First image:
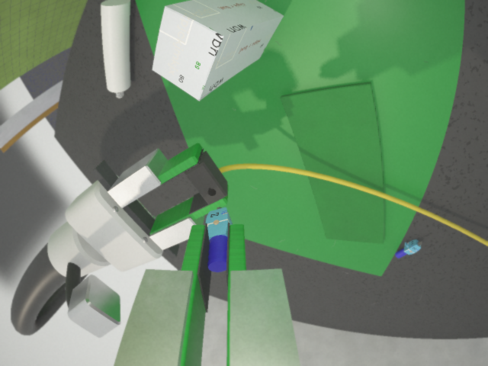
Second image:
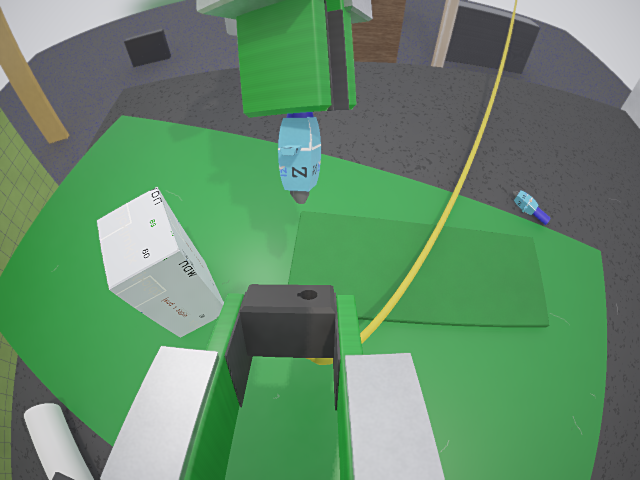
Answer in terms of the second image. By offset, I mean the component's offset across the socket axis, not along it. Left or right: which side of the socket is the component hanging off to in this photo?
left

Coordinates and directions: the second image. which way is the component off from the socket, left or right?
left

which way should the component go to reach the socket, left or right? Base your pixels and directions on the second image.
right

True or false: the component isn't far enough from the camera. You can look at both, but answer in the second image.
False
